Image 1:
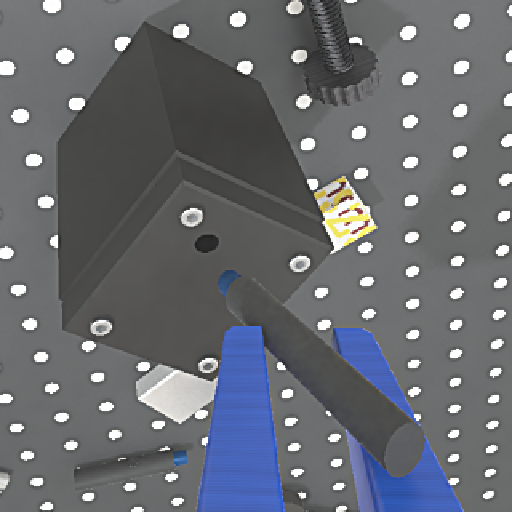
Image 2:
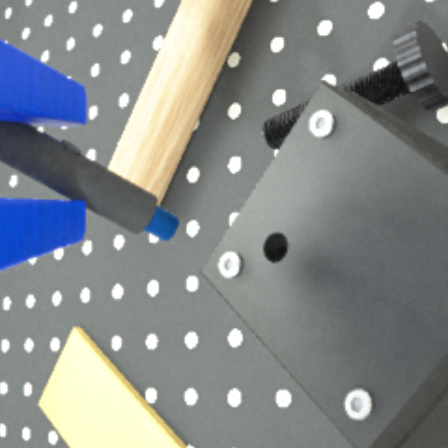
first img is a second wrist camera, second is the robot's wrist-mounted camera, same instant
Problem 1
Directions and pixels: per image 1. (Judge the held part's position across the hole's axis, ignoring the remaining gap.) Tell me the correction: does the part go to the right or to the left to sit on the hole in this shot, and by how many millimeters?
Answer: To the left, 1.8 millimeters
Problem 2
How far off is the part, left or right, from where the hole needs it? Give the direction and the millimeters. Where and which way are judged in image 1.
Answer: 1.8 mm right
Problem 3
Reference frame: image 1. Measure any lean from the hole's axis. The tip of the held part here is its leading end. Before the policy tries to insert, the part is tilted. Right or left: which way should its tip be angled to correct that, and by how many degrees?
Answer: Right, 22 degrees
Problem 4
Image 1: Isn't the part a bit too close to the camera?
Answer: Yes
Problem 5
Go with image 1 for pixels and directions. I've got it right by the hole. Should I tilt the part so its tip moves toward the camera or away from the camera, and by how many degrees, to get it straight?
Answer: Tip toward the camera, 15°
